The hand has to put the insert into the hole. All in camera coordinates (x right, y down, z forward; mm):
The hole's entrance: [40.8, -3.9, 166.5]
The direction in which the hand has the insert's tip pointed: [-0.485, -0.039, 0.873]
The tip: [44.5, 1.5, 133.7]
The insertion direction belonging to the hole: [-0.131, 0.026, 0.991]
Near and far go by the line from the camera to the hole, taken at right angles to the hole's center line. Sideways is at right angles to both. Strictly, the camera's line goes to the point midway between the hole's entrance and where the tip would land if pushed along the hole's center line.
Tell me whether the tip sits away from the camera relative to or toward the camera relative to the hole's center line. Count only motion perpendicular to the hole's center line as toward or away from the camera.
toward
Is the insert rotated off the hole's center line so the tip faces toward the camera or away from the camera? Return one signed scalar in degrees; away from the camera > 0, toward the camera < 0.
-21
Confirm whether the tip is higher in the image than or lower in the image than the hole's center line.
lower
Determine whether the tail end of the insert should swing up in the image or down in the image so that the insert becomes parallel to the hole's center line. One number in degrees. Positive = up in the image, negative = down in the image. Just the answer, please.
+5
